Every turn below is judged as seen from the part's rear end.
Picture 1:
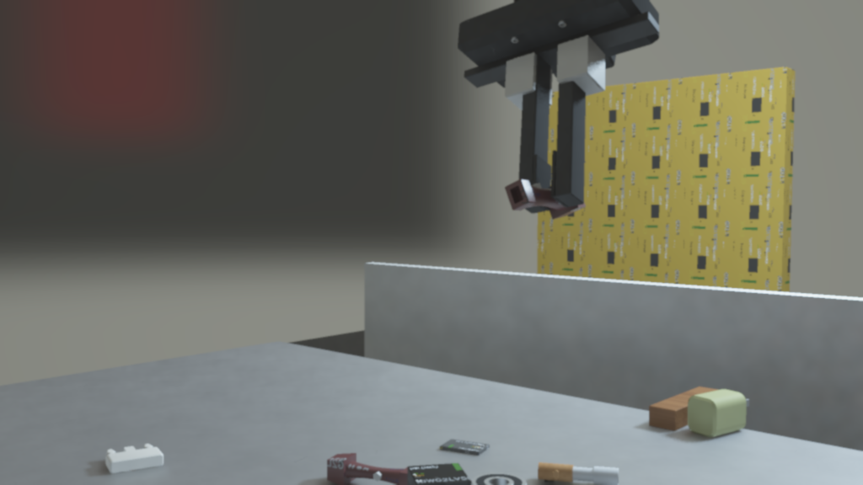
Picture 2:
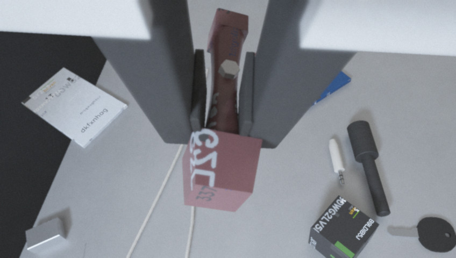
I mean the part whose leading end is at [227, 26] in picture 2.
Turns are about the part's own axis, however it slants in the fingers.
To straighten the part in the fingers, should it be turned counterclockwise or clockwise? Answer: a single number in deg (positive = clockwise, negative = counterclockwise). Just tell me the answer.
-14
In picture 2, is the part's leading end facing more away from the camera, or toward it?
away
